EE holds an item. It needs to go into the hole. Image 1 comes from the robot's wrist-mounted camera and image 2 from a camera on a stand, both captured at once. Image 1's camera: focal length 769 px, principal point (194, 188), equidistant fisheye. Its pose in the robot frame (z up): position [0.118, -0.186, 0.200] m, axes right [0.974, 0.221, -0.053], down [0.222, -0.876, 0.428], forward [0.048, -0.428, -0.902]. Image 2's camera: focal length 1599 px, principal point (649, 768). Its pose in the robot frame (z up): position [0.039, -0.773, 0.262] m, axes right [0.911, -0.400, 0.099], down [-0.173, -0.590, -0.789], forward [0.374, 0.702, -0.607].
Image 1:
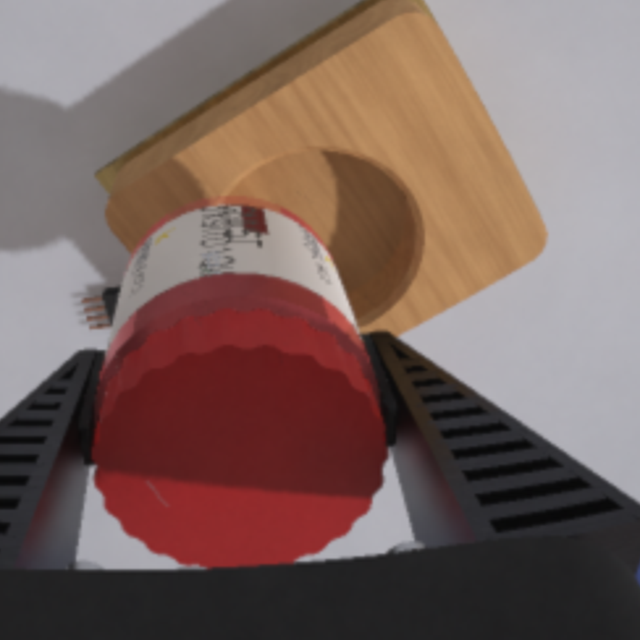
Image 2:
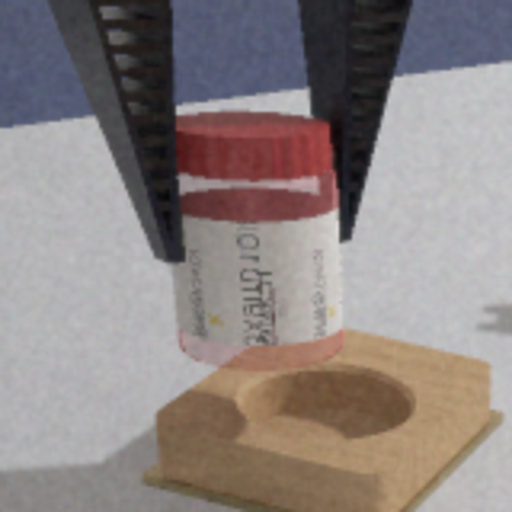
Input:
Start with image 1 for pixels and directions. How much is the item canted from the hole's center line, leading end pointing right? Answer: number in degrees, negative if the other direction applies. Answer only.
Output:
-3
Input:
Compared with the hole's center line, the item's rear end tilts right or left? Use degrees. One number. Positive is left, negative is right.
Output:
-3
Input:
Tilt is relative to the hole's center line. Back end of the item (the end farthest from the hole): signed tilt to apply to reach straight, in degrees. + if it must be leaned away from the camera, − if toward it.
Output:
7°
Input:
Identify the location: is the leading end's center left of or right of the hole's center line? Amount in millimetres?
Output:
Left, 22.3 mm
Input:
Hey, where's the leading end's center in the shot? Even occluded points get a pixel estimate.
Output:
(230, 293)
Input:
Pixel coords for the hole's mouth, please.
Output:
(315, 249)
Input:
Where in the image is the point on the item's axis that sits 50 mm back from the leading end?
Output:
(237, 411)
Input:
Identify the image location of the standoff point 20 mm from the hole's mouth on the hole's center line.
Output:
(322, 290)
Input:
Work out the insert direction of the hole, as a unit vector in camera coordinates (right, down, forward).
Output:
[0.05, -0.43, 0.90]
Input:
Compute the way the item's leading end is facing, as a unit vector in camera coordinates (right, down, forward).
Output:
[0.02, -0.31, 0.95]
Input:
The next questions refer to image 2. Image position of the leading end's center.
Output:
(262, 349)
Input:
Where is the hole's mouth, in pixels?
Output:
(327, 399)
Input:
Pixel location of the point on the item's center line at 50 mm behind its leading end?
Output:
(250, 186)
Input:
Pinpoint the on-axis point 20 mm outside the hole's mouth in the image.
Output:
(325, 343)
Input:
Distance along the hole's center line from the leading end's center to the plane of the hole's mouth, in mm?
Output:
21.9 mm
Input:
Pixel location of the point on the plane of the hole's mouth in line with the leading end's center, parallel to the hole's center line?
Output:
(265, 412)
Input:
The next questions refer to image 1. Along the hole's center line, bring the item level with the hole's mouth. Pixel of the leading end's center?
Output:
(231, 248)
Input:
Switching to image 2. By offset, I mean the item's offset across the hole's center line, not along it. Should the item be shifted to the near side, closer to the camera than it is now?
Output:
No
